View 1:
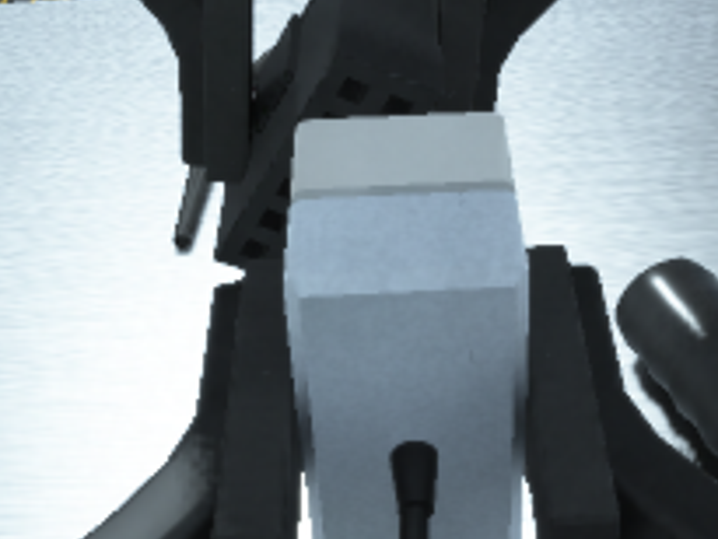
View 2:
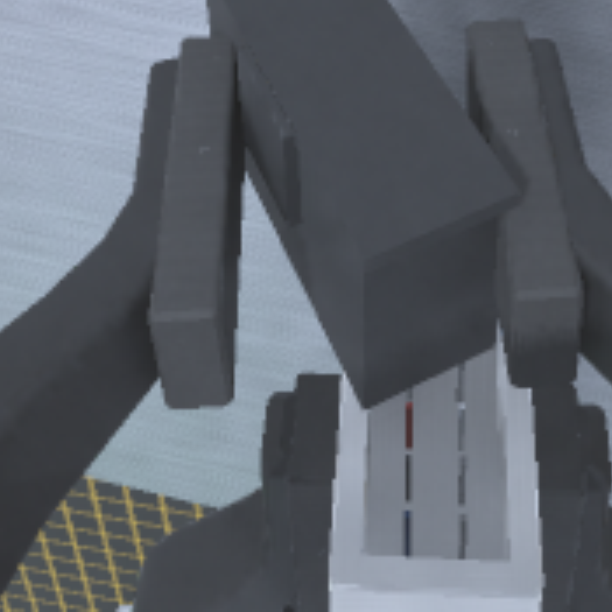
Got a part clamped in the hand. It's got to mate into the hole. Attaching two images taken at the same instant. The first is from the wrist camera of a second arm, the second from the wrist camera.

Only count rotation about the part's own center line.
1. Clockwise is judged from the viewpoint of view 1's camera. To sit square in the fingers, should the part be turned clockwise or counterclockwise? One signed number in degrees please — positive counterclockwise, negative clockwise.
23.4
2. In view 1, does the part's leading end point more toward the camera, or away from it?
Toward
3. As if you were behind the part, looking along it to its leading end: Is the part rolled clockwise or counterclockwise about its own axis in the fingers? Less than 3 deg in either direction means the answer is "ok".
Counterclockwise
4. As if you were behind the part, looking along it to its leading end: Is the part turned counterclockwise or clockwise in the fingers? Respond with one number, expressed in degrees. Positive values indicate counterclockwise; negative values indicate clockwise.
23.4
